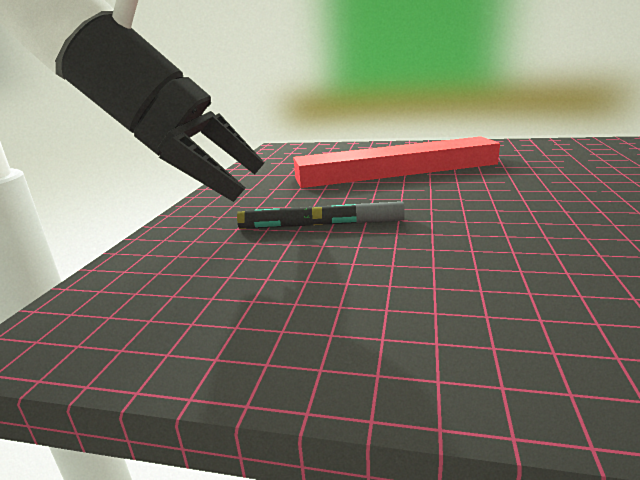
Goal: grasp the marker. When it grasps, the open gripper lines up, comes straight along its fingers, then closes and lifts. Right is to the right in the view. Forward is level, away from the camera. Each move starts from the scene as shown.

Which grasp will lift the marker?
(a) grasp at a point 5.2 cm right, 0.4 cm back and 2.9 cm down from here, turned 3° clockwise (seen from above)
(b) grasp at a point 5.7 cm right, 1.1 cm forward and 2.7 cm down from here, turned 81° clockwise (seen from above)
(a)
